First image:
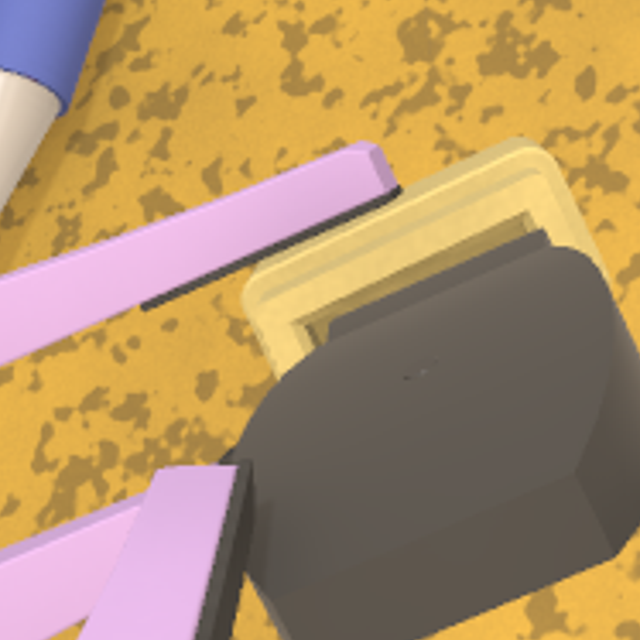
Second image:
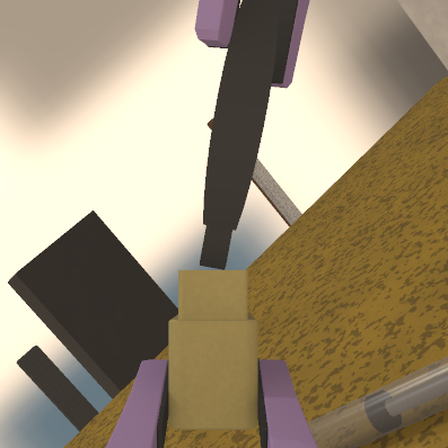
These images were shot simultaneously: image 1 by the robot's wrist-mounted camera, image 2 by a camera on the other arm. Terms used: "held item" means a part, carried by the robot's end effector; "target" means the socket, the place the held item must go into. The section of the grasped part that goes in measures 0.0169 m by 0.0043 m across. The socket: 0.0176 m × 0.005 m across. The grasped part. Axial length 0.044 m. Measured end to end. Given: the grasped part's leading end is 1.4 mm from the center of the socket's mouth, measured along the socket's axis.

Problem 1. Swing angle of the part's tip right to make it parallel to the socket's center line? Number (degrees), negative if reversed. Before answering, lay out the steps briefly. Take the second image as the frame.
Tip at (213, 263)
30 mm back along its center line: (245, 90)
If it were straight, that would be at (213, 91)
The difference has a component of 31.6 px right
At about 5.83 px/mm, that's 31.6 / 5.83 = 5.4 mm
Its rear end leans asin(5.4 / 30) = 10° that way, so its tip points left
Answer: +10
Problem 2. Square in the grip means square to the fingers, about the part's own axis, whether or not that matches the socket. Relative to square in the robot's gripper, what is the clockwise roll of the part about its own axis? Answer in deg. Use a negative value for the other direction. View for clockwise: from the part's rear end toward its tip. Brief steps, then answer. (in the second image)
Across its tip, its midline runs from (201, 261) to (224, 265)
Square in the fingers, that would run from (203, 261) to (223, 266)
So it's rolled about 24° counterclockwise
Answer: -24
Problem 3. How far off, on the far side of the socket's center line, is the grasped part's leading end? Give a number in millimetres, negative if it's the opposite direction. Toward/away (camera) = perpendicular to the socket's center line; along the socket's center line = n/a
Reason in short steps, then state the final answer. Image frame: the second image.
Tip at (213, 263), socket at (213, 271)
Gap along the axis ≈ 1.4 mm
Pushed straight in, it lands at (213, 271)
Its miss has a component of 0.2 px to the far side
Scale that way ≈ 0.12 px/mm
Offset = 0.2 / 0.12 = 1.7 mm
Answer: +1.7
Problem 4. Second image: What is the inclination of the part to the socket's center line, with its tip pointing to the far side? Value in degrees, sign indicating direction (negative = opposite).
+7
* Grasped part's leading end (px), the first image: (449, 297)
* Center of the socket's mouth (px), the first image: (428, 306)
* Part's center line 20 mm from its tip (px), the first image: (446, 404)
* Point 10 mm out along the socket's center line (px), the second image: (213, 213)
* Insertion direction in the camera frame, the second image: [0.00, 1.00, -0.02]
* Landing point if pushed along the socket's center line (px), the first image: (448, 294)
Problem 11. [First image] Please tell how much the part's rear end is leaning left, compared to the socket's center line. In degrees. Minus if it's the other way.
+2
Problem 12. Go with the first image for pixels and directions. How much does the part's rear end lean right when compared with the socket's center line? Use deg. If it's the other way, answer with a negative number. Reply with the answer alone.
-2
